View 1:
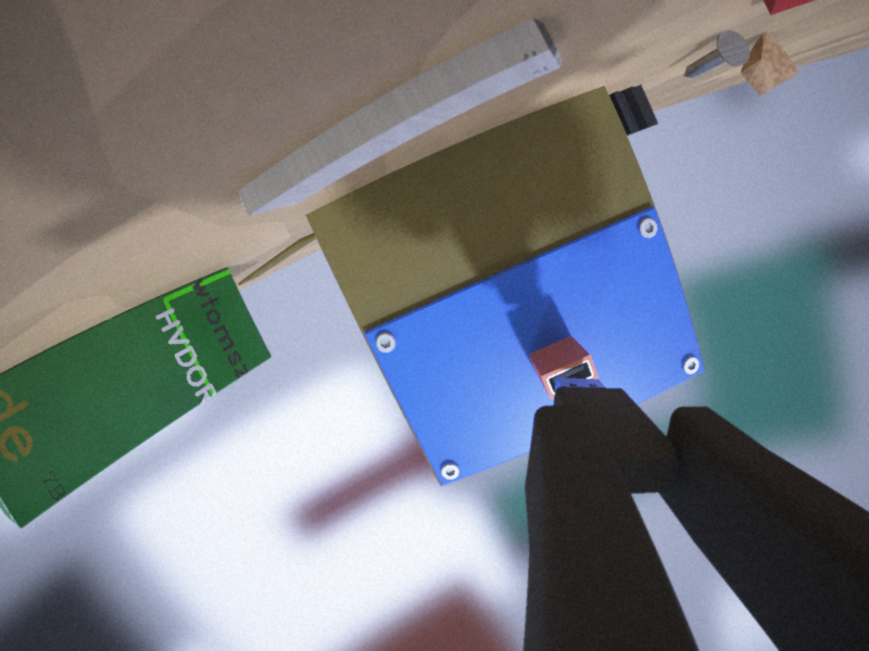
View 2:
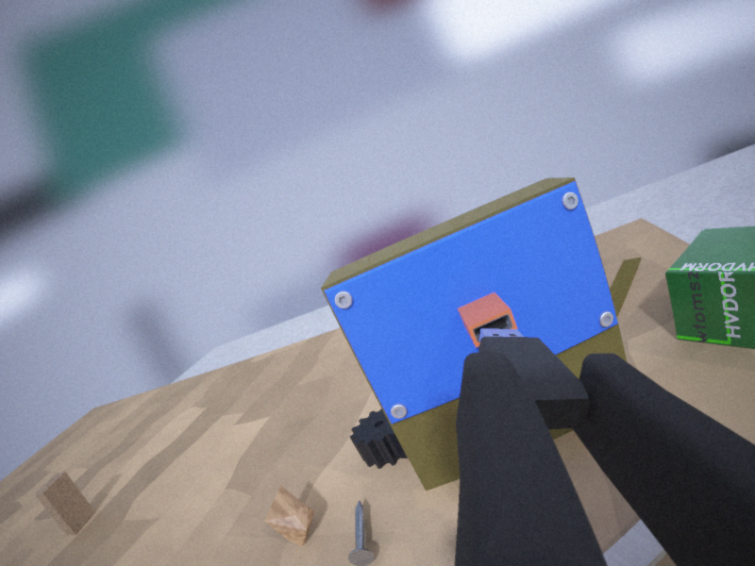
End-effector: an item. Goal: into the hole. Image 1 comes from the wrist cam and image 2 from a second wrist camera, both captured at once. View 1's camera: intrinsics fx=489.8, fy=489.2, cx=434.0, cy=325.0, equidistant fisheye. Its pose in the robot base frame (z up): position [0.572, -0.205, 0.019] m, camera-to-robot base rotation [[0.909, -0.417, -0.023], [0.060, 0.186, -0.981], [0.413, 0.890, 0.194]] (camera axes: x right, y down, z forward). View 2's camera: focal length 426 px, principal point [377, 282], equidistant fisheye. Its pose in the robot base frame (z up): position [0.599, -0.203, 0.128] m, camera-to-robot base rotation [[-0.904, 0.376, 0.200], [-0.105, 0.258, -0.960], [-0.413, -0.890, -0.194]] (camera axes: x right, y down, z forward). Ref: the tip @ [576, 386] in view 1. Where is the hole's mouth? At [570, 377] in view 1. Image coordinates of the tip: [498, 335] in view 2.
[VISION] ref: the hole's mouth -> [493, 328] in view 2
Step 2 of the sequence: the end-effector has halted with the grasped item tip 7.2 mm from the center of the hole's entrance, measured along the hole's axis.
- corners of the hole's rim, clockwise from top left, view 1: [547, 378], [587, 361], [592, 375], [553, 393]
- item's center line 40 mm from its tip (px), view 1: [624, 455]
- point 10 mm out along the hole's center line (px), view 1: [579, 389]
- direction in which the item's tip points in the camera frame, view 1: [0.03, -0.22, 0.97]
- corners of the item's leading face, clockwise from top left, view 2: [480, 328], [517, 329], [515, 342], [478, 342]
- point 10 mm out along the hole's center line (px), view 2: [500, 338]
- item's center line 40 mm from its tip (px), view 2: [542, 396]
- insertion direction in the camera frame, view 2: [0.02, -0.22, 0.97]
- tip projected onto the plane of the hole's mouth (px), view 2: [493, 328]
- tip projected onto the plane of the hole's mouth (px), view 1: [570, 377]

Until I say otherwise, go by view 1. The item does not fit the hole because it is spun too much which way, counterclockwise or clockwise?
clockwise

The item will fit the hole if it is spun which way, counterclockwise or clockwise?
counterclockwise

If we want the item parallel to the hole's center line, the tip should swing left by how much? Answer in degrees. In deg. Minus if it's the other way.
0.6

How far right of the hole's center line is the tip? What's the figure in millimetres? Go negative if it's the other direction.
0.0

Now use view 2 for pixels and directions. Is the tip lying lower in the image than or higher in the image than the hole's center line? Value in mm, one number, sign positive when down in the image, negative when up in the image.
0.0
